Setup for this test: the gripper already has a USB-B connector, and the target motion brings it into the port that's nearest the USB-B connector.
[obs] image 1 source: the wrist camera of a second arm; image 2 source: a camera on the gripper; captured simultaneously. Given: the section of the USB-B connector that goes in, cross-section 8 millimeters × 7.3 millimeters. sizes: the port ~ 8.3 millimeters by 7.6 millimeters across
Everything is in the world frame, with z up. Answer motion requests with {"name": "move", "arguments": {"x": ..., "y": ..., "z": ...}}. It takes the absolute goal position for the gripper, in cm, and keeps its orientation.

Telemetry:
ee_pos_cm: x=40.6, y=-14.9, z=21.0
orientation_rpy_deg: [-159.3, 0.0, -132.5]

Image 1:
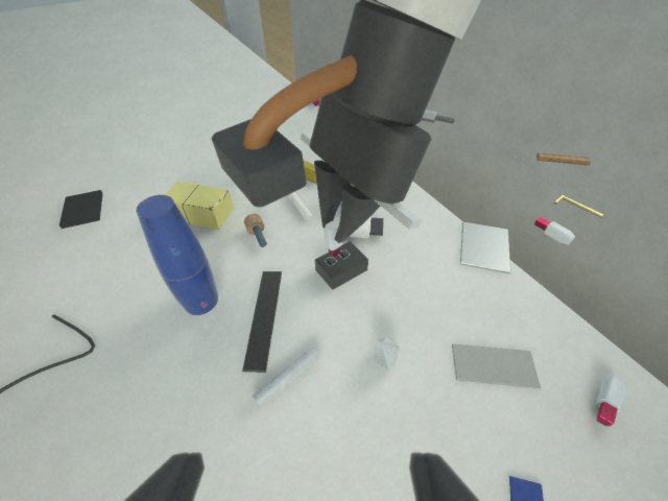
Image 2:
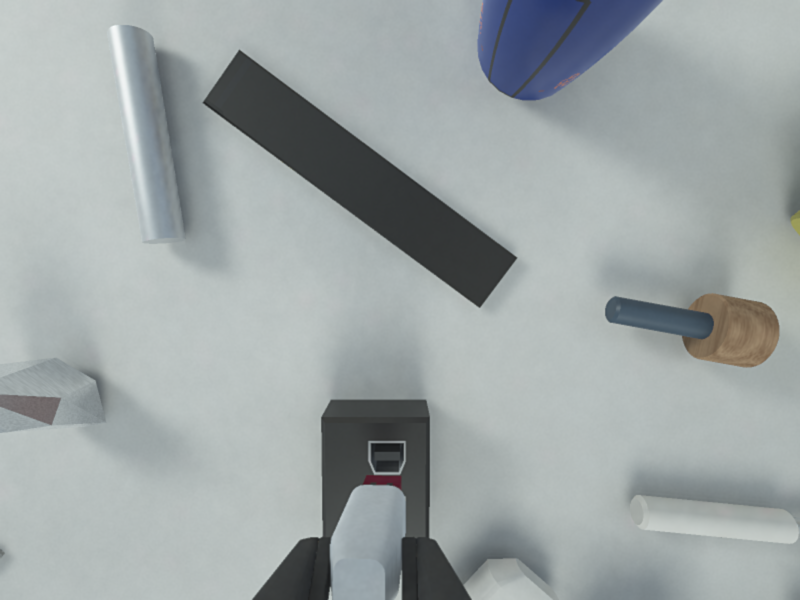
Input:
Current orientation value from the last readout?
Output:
[-159.3, 0.0, -132.5]
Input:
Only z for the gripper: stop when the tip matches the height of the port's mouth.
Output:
{"name": "move", "arguments": {"x": 40.6, "y": -14.9, "z": 20.1}}
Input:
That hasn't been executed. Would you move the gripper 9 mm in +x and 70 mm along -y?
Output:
{"name": "move", "arguments": {"x": 41.5, "y": -21.9, "z": 21.0}}
